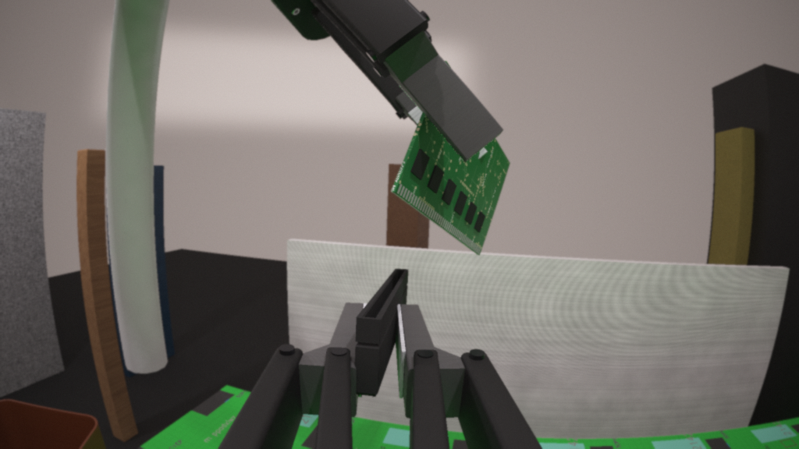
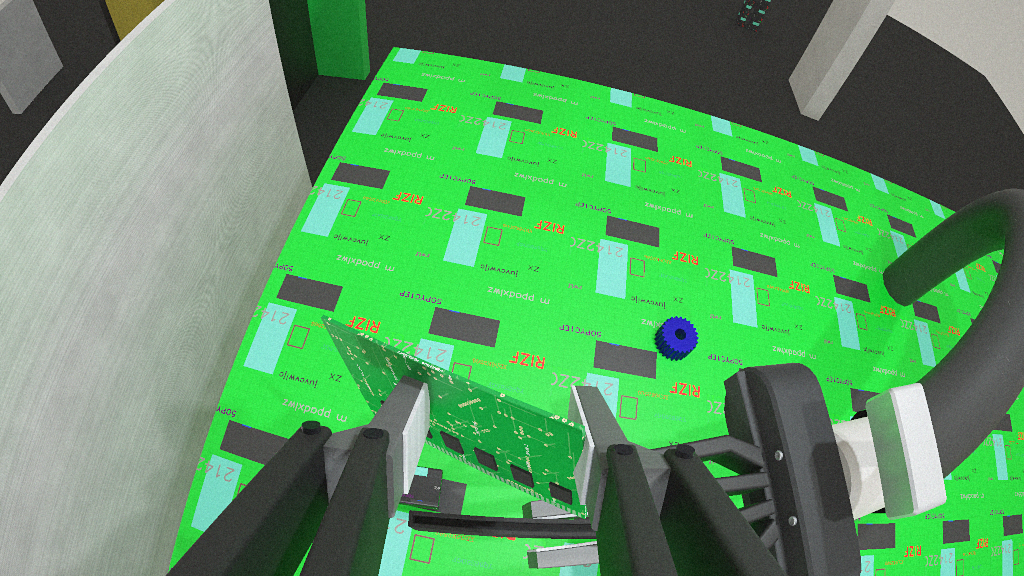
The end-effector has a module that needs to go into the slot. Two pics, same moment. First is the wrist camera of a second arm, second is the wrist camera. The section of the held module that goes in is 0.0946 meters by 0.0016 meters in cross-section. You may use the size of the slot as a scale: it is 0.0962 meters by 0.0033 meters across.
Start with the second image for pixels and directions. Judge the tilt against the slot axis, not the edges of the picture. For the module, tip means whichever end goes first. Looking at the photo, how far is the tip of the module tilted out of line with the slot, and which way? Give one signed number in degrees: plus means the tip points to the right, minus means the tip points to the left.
10°

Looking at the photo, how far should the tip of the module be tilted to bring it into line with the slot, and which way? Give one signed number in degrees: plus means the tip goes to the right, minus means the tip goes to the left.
-10°

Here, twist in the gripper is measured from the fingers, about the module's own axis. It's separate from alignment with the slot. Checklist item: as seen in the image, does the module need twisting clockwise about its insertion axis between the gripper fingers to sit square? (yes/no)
No

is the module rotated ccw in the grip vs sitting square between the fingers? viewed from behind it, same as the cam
no

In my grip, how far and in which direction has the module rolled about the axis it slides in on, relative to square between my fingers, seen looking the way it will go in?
29° clockwise

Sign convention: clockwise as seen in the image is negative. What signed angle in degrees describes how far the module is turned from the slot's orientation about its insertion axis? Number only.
-28

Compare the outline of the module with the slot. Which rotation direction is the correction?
Counterclockwise

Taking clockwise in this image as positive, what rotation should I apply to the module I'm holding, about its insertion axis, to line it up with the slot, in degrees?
-28°

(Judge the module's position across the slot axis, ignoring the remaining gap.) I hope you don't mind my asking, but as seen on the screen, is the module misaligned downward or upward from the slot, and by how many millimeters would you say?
Upward, 21.6 mm

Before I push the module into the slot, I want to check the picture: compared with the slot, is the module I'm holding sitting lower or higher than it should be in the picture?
higher

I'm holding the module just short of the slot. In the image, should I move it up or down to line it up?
down

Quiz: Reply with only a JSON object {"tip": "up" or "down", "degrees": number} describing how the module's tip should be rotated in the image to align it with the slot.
{"tip": "up", "degrees": 17}

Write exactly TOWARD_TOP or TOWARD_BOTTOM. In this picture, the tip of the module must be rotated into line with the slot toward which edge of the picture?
TOWARD_TOP

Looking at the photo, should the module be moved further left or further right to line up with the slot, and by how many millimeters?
Further right, 25.5 mm
